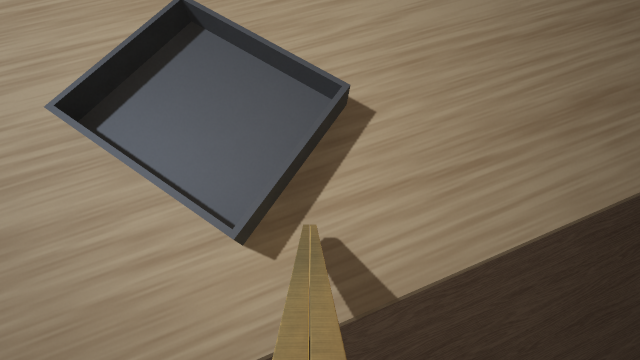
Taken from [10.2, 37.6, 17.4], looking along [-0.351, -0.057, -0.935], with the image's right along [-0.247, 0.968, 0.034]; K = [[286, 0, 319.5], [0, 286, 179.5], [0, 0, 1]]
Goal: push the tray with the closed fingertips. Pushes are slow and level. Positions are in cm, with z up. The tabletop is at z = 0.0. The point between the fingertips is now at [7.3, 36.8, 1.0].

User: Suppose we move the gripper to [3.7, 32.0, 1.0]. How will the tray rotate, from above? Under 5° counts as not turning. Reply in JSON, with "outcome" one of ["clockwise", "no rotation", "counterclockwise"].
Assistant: {"outcome": "no rotation"}

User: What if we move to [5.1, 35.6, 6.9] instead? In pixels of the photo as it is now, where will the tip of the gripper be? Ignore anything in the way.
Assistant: [294, 146]

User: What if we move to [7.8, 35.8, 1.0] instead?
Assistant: [289, 236]
